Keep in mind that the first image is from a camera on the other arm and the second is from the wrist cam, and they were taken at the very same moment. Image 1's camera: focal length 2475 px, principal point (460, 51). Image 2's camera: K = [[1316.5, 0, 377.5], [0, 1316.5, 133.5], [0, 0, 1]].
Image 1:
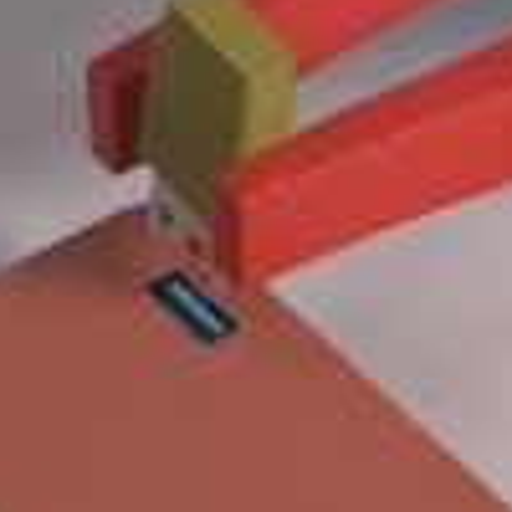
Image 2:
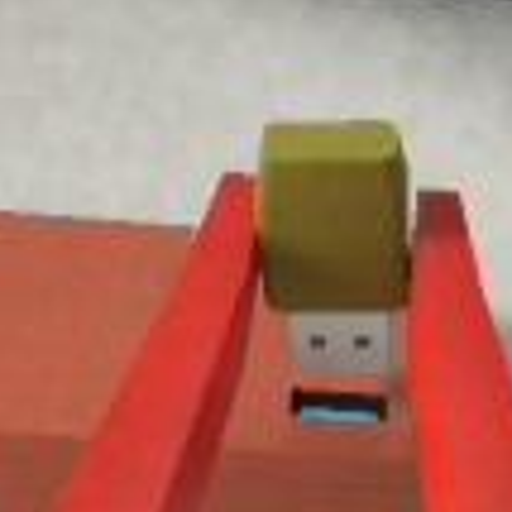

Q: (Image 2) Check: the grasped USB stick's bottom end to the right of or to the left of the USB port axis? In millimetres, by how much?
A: 0.0 mm
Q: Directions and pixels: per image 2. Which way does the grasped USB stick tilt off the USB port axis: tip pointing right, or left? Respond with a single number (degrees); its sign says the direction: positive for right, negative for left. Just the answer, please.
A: 6.1
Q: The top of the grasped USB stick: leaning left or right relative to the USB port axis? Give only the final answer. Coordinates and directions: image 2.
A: Left
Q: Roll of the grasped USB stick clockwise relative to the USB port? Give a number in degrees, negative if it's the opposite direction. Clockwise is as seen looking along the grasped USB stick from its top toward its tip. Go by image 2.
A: 0.0
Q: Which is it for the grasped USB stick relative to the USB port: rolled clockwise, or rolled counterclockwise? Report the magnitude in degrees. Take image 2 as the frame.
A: 0.0 degrees
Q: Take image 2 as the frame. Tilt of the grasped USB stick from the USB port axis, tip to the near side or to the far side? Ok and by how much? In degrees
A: Far side, 5.6 degrees
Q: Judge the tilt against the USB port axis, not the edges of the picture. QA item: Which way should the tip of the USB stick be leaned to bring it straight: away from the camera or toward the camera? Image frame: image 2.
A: The tip should be leaned 5.6° toward the camera.
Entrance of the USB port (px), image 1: (191, 307)
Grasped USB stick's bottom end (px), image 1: (190, 259)
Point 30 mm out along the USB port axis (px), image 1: (187, 107)
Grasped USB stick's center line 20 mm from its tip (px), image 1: (213, 130)
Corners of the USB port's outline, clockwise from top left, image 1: (142, 286), (176, 268), (240, 328), (206, 347)
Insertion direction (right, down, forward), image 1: [-0.05, 0.77, 0.63]
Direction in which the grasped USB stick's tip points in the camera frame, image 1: [-0.20, 0.75, 0.63]
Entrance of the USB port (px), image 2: (338, 405)
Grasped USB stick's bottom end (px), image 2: (343, 360)
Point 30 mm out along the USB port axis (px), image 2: (356, 212)
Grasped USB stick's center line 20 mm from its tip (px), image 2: (335, 239)
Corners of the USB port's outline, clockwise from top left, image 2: (291, 387), (387, 395), (387, 422), (288, 414)
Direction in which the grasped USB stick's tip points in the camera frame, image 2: [0.03, 0.79, 0.61]
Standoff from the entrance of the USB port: 7.5 mm
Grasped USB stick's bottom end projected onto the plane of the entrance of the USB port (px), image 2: (338, 404)
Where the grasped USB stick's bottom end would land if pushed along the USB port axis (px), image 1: (191, 307)
